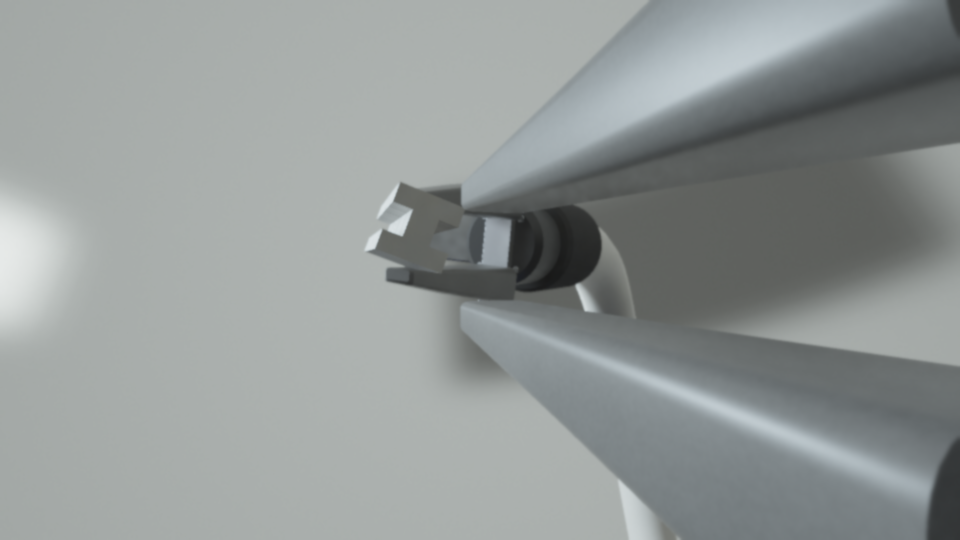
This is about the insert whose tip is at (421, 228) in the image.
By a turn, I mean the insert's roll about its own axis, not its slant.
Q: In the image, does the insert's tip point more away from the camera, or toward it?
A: Toward

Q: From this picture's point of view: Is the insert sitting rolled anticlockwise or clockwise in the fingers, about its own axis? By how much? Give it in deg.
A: 16° clockwise

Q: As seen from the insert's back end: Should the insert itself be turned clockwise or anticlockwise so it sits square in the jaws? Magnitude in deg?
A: 16° clockwise
